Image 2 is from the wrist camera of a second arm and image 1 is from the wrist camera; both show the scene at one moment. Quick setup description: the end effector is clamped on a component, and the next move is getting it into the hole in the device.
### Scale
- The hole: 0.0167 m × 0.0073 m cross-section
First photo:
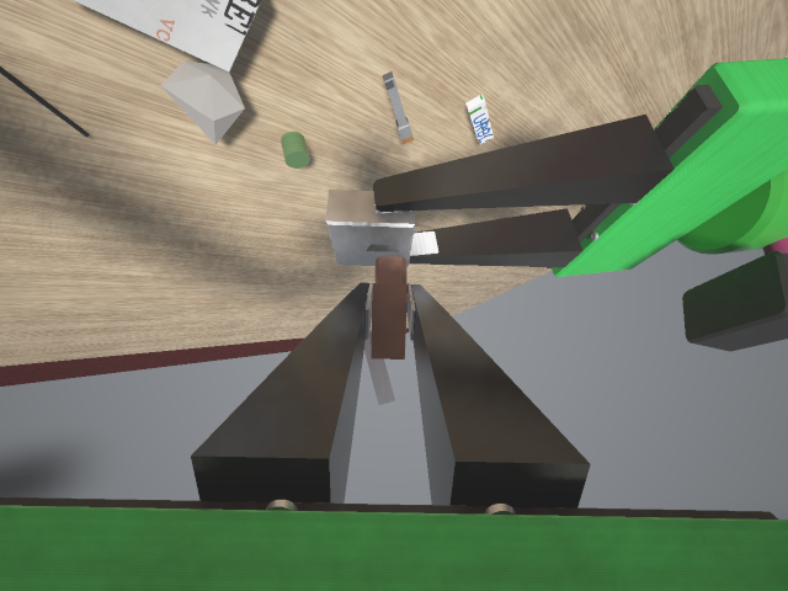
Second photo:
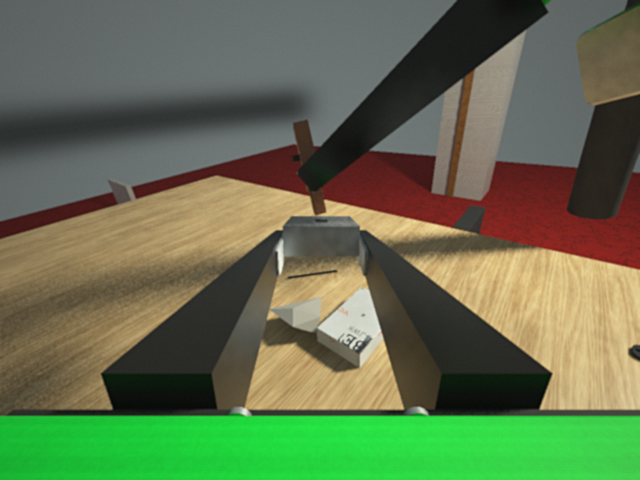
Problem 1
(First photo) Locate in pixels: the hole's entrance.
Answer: (382, 248)
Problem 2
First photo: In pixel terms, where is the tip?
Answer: (391, 258)
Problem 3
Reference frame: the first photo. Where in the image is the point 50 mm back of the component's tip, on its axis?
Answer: (388, 358)
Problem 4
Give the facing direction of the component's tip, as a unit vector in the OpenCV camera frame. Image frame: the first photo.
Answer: [0.03, -0.99, 0.14]
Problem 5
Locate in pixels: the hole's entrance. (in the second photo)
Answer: (321, 220)
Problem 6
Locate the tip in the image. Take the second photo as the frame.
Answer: (320, 213)
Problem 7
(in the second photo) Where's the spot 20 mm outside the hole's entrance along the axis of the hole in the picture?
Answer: (321, 187)
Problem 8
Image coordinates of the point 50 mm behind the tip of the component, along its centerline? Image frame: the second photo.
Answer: (300, 124)
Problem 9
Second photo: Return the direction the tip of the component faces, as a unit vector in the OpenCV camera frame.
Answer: [0.22, 0.95, 0.20]
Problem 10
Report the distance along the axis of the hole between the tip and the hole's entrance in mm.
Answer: 5.2 mm
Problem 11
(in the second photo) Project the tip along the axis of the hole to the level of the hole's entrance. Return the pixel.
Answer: (320, 221)
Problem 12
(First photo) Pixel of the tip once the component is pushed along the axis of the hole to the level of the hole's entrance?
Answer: (391, 249)
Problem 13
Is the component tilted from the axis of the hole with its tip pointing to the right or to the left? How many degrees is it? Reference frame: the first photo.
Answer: 0 degrees
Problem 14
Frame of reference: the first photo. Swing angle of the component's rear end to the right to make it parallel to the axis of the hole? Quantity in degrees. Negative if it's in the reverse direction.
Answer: 0
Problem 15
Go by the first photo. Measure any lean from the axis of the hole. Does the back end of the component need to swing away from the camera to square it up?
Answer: No
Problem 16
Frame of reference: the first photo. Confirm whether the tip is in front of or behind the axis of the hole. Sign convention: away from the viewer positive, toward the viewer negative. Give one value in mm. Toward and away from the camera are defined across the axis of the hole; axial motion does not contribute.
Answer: 0.9
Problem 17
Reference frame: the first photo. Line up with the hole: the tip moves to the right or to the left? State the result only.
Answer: Left
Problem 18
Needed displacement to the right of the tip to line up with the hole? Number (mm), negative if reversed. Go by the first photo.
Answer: -4.4
